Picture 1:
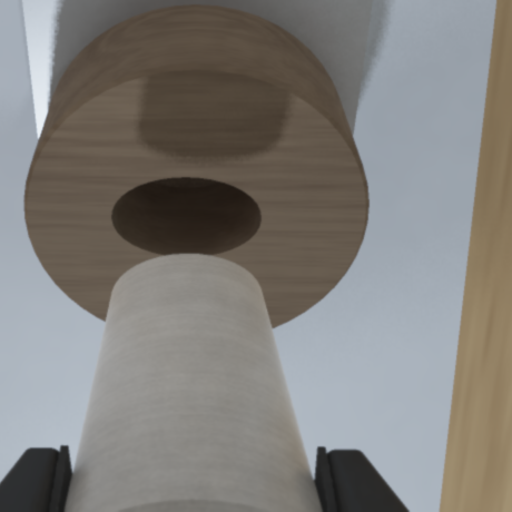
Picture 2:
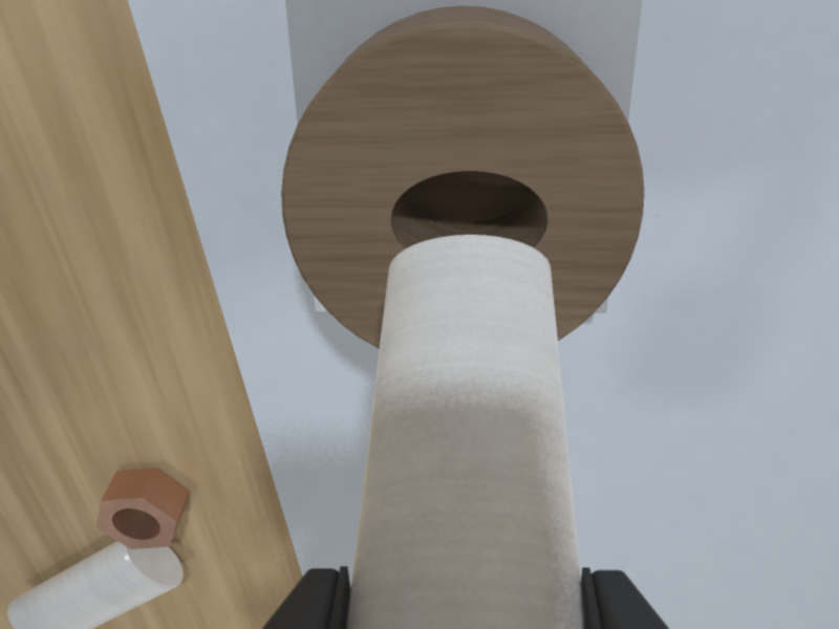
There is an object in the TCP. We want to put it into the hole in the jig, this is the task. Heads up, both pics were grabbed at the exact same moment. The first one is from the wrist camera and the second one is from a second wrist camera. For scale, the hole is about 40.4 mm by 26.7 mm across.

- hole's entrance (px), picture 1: [186, 218]
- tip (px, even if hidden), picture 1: [186, 295]
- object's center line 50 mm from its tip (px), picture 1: [189, 406]
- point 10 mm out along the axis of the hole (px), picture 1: [185, 241]
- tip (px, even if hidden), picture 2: [469, 268]
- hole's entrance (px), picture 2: [468, 221]
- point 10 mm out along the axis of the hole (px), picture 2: [469, 235]
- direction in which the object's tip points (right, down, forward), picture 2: [0.05, -0.74, 0.67]
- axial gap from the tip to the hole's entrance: 30.2 mm
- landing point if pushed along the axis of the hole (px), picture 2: [468, 220]
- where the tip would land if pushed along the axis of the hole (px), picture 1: [186, 219]

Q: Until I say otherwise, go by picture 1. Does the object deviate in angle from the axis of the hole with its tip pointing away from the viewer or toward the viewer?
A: away

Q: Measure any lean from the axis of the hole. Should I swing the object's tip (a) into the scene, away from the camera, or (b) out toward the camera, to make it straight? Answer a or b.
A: b

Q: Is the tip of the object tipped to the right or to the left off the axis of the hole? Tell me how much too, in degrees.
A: left, 1°

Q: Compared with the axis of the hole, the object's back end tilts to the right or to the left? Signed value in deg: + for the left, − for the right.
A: -1

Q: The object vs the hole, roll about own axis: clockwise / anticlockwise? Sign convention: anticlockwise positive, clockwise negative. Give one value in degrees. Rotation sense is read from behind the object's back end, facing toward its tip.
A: 2

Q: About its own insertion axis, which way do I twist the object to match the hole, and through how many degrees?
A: Clockwise, through 2 degrees.

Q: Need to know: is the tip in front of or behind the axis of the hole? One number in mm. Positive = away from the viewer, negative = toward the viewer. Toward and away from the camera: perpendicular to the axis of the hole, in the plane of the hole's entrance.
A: 0.4
